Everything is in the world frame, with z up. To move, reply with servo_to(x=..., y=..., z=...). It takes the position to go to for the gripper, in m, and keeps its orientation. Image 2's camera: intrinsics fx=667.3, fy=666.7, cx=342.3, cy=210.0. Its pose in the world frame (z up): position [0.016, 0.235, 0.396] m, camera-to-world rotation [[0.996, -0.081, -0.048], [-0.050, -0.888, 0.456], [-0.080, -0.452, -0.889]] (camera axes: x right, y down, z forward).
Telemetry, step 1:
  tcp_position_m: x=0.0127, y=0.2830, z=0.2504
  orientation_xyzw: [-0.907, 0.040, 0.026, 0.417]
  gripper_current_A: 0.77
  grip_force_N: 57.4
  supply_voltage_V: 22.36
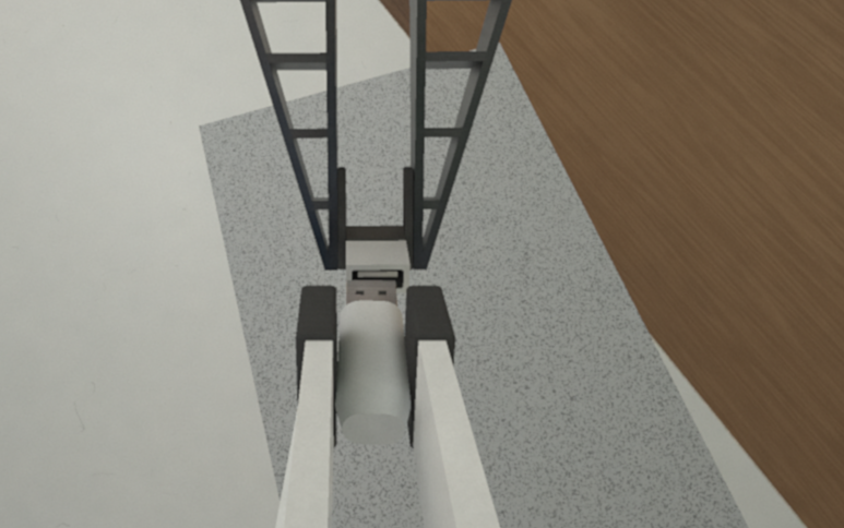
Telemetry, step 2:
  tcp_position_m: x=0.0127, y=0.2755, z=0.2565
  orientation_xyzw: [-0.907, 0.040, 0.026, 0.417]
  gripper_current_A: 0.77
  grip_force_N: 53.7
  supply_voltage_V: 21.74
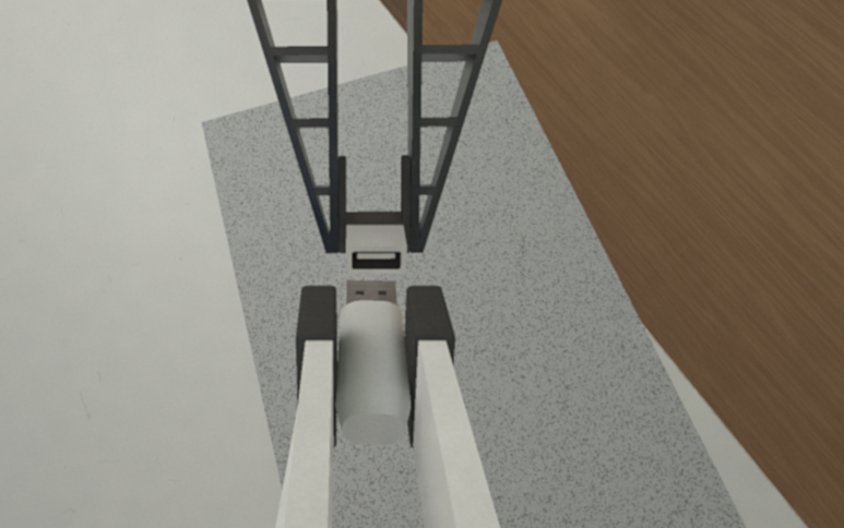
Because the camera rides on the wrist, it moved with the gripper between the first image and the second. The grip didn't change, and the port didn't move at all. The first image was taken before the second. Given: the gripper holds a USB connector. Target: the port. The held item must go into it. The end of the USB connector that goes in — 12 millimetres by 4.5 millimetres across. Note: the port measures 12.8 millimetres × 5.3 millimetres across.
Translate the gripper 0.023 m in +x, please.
servo_to(x=0.0357, y=0.2755, z=0.2565)
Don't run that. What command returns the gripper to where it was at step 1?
servo_to(x=0.0127, y=0.2830, z=0.2504)
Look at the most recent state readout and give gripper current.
0.77 A
